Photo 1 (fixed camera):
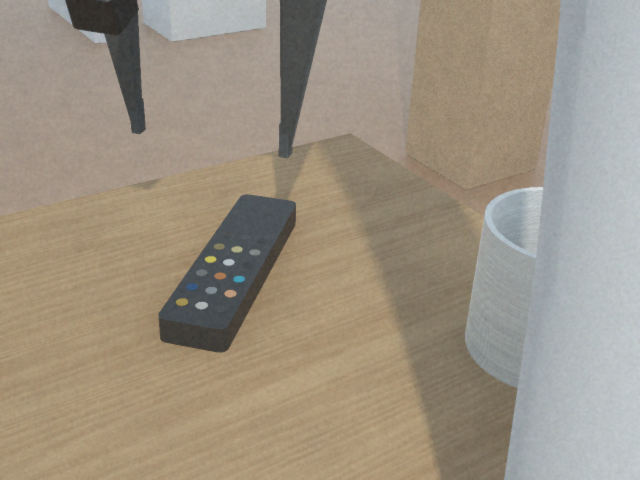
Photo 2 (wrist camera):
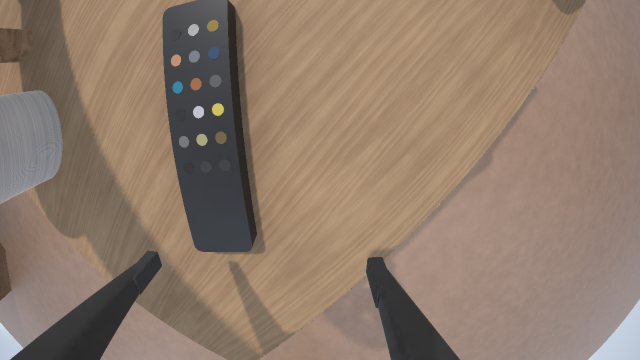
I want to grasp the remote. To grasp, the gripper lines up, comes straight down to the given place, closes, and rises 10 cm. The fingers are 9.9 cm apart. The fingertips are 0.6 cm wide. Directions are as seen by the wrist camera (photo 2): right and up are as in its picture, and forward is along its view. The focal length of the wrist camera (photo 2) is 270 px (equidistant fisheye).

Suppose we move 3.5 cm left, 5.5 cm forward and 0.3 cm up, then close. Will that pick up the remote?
Yes

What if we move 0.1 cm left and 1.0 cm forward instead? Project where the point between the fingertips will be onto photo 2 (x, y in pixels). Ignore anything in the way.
(258, 259)

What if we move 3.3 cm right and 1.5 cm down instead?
(329, 298)

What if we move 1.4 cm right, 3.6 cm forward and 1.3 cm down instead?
(295, 268)

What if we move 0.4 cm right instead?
(263, 266)
